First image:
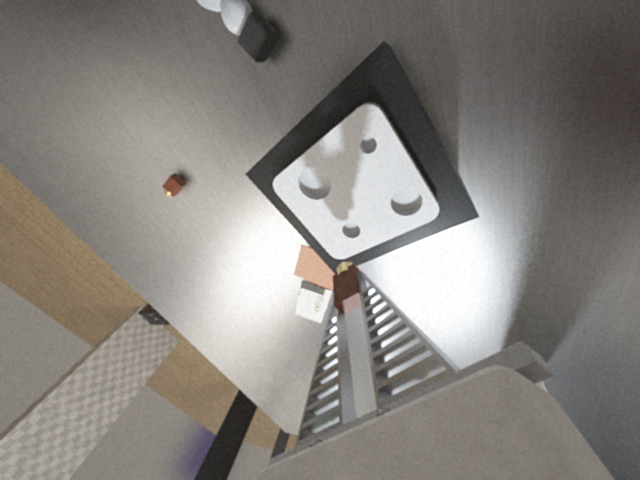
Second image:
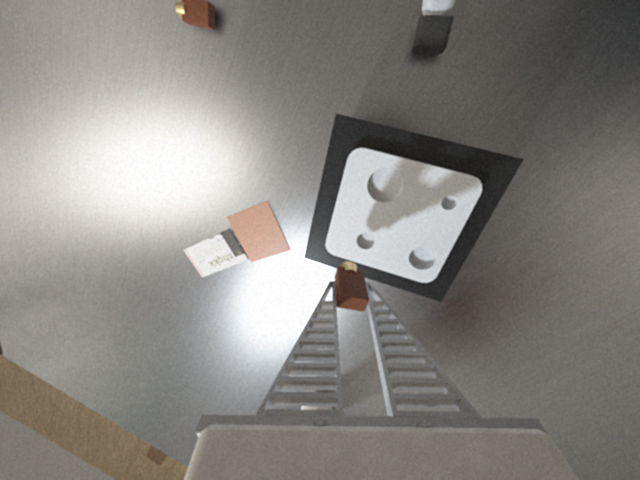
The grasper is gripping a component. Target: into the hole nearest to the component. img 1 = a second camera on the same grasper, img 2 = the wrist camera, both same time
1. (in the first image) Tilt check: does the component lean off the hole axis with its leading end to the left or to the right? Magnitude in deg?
Left, 14 deg
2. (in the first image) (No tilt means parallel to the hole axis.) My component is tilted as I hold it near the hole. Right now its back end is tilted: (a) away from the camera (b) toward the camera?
b
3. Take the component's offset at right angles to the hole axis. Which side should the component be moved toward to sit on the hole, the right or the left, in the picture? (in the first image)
left
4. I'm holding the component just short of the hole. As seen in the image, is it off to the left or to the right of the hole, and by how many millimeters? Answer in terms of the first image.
To the right, 4 mm
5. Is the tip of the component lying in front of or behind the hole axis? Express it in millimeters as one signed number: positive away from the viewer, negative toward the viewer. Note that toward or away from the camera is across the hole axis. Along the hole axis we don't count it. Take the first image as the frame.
13
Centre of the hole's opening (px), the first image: [351, 230]
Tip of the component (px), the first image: [346, 268]
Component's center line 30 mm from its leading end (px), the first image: [350, 302]
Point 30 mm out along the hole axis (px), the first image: [343, 257]
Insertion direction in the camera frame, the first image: [0.27, -0.58, 0.77]
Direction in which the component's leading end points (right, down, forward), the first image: [0.01, -0.55, 0.84]
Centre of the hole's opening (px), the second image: [365, 241]
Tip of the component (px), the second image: [347, 268]
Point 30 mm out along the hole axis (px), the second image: [362, 259]
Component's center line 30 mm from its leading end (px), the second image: [352, 302]
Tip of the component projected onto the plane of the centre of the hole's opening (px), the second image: [351, 251]
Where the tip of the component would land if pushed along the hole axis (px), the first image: [352, 245]
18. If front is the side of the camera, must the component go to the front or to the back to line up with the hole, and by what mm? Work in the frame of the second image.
To the front, 11 mm.
